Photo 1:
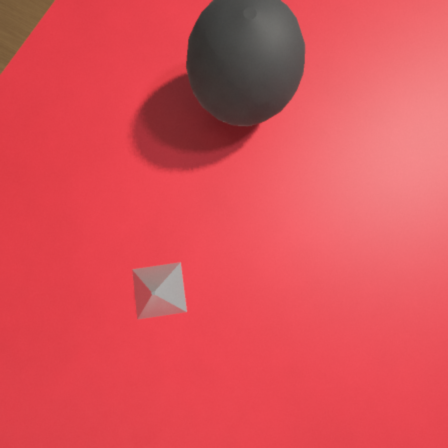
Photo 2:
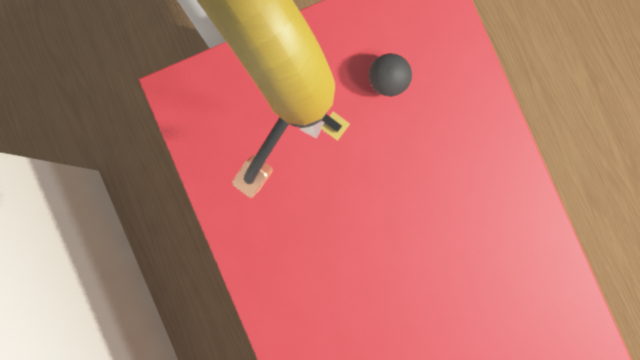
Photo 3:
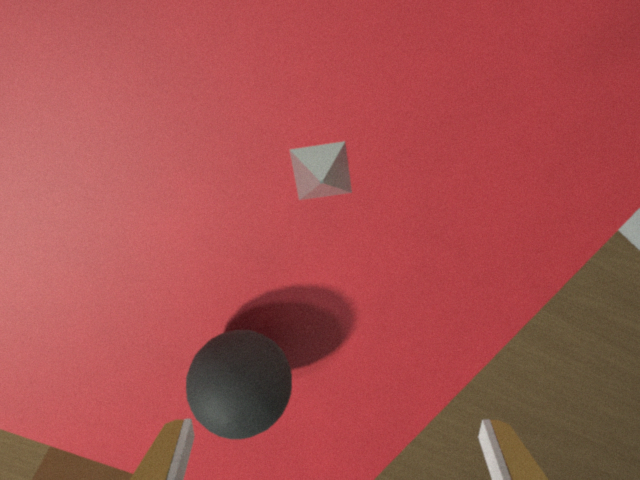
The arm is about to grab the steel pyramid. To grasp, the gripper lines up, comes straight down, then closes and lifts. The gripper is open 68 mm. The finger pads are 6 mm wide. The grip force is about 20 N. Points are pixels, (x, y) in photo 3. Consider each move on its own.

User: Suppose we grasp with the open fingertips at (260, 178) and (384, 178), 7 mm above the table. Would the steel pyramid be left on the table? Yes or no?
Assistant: Yes

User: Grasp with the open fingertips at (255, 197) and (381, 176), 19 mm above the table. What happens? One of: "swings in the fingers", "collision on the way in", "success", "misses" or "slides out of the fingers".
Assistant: misses
